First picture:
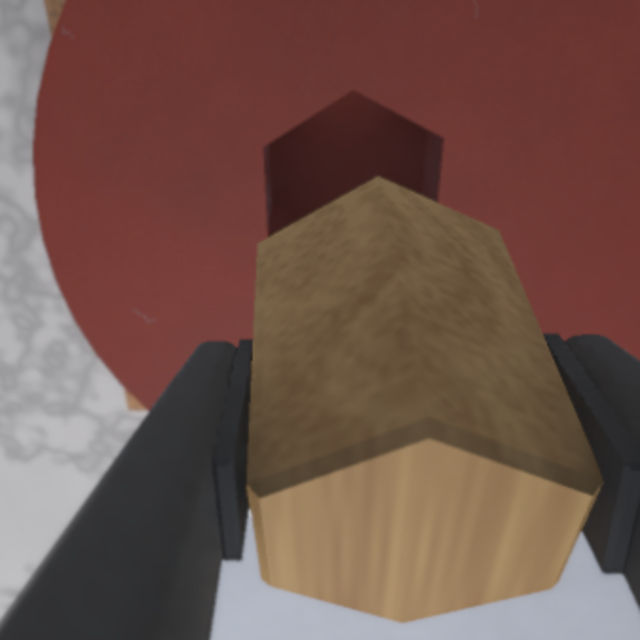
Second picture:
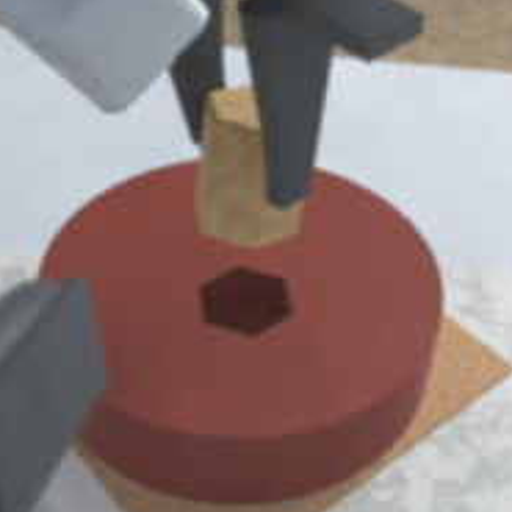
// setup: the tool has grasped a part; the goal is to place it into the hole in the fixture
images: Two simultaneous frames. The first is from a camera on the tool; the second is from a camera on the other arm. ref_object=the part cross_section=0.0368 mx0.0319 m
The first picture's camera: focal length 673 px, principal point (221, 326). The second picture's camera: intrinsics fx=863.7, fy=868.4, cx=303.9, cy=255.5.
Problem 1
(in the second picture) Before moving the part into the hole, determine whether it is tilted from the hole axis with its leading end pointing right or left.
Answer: Left

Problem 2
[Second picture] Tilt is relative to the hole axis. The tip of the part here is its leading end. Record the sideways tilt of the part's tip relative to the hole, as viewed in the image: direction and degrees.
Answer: Left, 6°

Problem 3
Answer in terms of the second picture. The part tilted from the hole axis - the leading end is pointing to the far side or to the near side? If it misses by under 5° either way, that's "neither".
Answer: Near side

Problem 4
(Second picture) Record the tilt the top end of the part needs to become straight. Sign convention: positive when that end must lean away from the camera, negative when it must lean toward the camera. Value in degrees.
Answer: -7°

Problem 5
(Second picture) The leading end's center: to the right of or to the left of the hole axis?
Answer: Left

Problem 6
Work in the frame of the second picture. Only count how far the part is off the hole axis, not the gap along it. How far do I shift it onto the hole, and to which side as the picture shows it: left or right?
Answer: 0.8 mm to the right

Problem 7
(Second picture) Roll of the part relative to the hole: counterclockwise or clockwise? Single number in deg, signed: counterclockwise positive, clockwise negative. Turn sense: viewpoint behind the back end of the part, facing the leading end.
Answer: +1
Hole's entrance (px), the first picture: (351, 191)
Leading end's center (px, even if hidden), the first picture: (372, 284)
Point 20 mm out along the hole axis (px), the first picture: (357, 237)
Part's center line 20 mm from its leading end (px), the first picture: (388, 386)
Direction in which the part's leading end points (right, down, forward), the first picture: [0.07, -0.67, 0.74]
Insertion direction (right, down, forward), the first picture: [0.10, -0.55, 0.83]
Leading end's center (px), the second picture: (245, 220)
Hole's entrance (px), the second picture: (245, 300)
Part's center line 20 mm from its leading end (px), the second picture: (252, 168)
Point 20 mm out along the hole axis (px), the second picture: (246, 258)
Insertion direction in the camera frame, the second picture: [-0.06, 0.75, 0.66]
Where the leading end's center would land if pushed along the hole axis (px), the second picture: (243, 298)
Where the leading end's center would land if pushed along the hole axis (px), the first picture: (356, 189)
